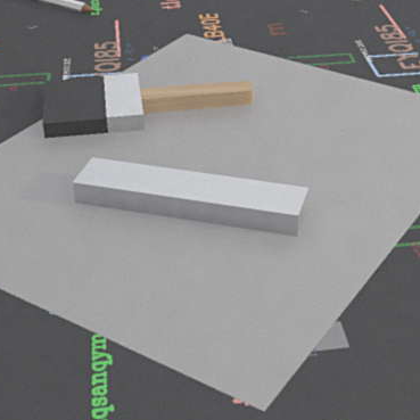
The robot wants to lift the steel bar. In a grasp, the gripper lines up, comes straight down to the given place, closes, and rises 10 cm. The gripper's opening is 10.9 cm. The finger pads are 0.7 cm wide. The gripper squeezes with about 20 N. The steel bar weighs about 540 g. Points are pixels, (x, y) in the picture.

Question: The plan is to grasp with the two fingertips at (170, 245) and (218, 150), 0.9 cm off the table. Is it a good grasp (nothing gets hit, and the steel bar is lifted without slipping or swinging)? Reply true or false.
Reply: true
